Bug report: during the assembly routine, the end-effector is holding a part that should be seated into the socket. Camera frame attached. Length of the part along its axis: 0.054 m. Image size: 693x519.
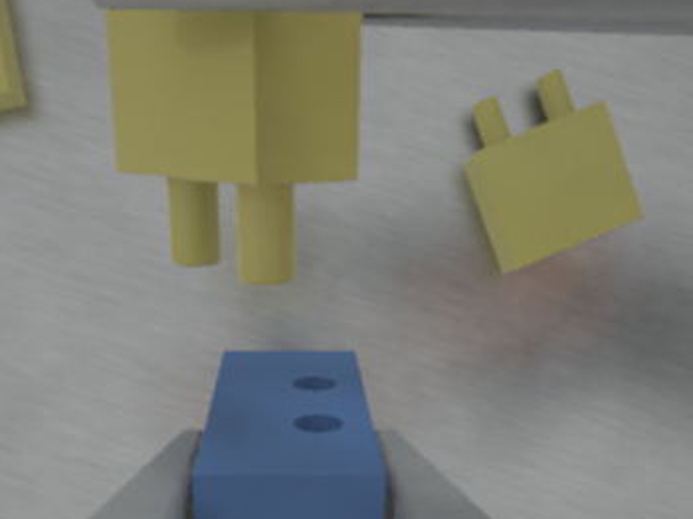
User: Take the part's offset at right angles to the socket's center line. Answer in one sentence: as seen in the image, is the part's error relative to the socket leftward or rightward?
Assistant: Its error is leftward.
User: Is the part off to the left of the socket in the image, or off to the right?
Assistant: It's off to the left.
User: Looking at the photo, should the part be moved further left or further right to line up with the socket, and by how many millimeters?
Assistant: Further right, 15.0 mm
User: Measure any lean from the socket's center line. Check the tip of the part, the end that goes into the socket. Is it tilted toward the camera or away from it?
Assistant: Toward the camera
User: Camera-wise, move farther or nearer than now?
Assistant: Farther
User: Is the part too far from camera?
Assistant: No
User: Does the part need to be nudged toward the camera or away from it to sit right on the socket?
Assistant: Away from it
